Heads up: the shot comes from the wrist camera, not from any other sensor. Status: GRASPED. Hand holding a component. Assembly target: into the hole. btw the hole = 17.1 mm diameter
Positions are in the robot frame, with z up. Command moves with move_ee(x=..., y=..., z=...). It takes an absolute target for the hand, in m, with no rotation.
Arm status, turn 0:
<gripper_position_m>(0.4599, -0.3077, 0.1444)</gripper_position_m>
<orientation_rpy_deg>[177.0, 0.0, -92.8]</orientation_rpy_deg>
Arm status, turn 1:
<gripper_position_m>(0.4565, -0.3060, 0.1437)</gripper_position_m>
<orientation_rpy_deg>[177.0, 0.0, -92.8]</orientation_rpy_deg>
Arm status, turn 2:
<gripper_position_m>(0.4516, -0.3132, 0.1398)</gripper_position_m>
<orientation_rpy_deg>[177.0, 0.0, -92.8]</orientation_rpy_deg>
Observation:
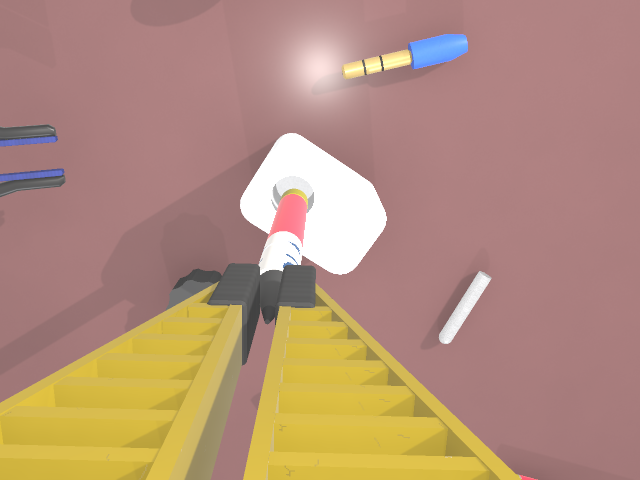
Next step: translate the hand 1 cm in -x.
move_ee(x=0.4416, y=-0.3132, z=0.1398)
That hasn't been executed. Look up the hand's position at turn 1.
(0.4565, -0.3060, 0.1437)
